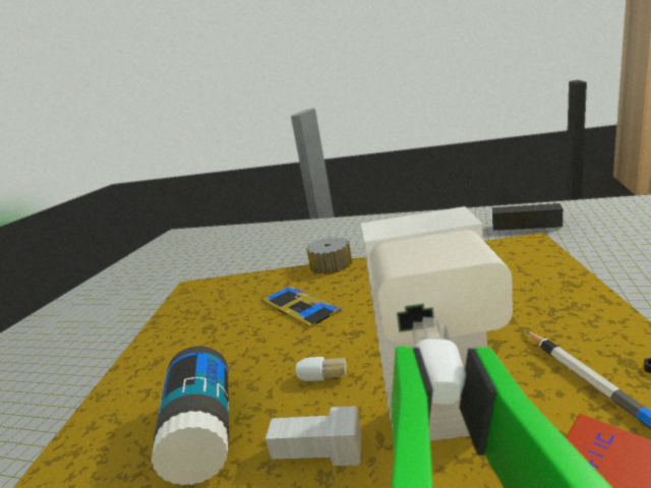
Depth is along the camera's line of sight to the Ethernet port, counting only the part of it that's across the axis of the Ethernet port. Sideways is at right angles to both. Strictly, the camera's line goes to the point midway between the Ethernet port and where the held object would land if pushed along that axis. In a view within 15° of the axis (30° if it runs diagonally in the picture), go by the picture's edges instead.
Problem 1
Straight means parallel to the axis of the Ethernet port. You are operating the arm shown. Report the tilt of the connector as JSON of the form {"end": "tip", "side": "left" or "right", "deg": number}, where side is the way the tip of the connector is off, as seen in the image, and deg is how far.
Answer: {"end": "tip", "side": "right", "deg": 4}

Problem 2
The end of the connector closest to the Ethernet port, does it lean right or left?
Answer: It leans right.

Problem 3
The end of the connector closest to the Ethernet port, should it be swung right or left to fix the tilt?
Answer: It should be swung left.

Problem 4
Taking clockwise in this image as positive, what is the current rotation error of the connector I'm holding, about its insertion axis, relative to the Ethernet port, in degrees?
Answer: +10°

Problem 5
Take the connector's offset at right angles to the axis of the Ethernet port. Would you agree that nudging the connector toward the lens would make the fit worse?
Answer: No

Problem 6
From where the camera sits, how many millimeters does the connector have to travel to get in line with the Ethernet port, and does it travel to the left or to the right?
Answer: 3 mm, to the left

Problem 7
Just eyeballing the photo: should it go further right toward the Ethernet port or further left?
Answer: It should go further left.
